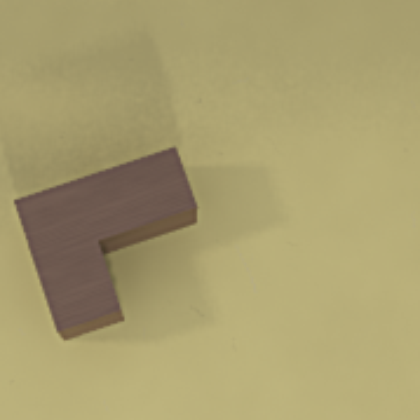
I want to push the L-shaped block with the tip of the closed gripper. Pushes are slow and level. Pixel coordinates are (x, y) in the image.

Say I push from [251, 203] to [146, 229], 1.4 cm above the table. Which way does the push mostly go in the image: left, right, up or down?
left

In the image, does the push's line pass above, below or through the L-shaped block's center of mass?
Through it

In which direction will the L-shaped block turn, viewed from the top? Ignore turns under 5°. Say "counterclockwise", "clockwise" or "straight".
straight
